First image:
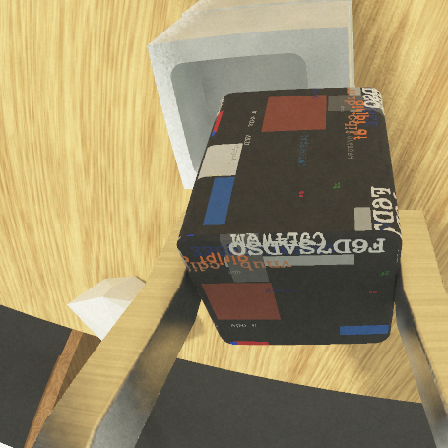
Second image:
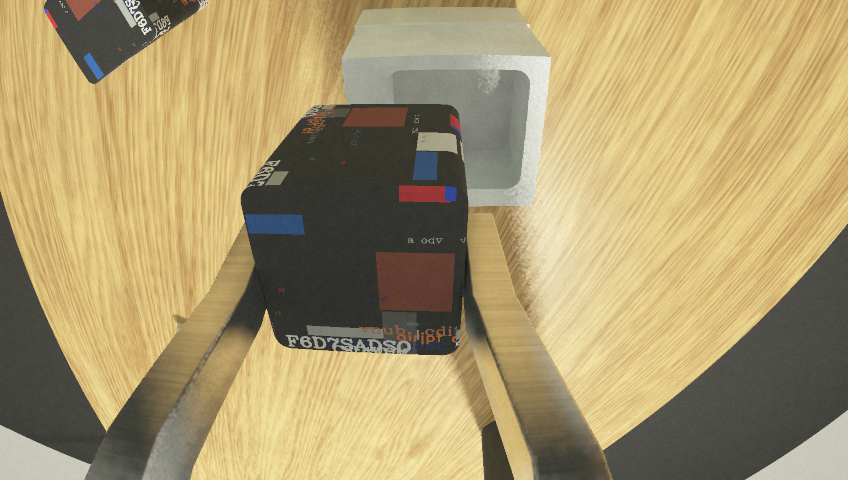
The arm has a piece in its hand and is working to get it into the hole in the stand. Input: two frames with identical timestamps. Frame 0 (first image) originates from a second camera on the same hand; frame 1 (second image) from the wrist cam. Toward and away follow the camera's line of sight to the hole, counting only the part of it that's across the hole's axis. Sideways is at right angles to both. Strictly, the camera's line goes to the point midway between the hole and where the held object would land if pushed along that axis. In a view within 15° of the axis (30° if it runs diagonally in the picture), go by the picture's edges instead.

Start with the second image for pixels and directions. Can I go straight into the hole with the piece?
No. Swing the piece's back end 8° to the far side, pivoting on its leading end. Move the piece 27 mm right and 1 mm to the near side. Then push it straight in.

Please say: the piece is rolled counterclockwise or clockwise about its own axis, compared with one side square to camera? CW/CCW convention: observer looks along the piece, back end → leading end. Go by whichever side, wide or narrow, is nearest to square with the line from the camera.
Counterclockwise
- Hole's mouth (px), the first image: x=244, y=120
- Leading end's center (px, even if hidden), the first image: x=305, y=150
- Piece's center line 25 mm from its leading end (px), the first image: x=301, y=202
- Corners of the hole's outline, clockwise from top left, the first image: x=167, y=64, x=305, y=52, x=315, y=173, x=195, y=178
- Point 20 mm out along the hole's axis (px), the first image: x=233, y=145
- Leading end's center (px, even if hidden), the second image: x=383, y=173
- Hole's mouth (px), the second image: x=458, y=133
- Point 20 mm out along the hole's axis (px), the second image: x=461, y=159
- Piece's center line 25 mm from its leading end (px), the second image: x=374, y=208
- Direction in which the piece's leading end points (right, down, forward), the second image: [0.03, -0.55, 0.83]
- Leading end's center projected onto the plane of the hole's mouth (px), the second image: x=388, y=136
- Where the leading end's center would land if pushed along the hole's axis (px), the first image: x=311, y=115
